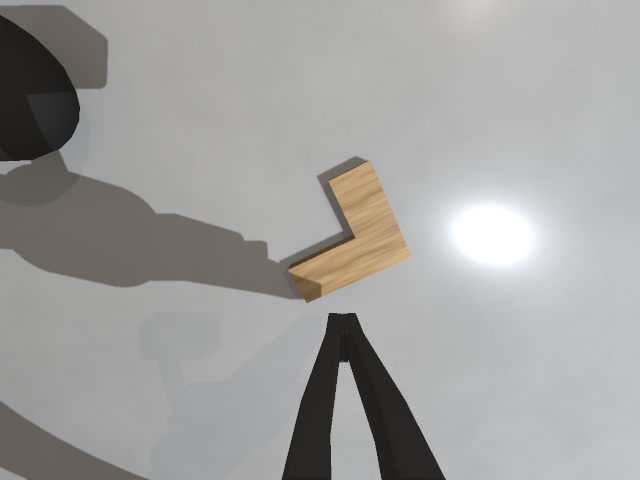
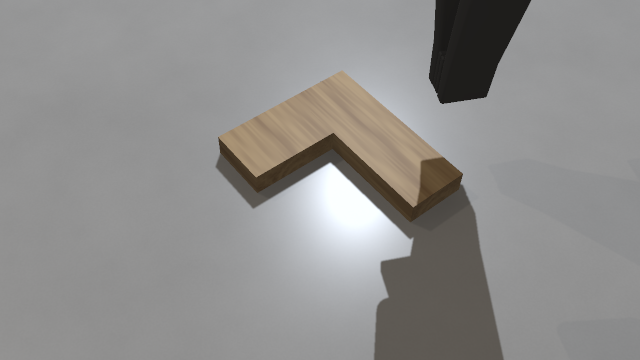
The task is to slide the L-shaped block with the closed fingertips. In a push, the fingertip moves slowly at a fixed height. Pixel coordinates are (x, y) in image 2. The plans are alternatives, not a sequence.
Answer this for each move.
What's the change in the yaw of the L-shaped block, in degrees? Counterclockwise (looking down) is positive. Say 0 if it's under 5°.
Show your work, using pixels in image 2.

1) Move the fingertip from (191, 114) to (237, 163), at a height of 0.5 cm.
Center of mass: (340, 141)
Looking along the push, its line passes 4.2 cm right of the center of mass.
Pushing on the right turns it counterclockwise.
Answer: 23

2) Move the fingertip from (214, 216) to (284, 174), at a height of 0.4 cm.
Center of mass: (340, 141)
Looking along the push, its line passes 0.1 cm left of the center of mass.
That leaves almost no lever to turn it.
Answer: 0
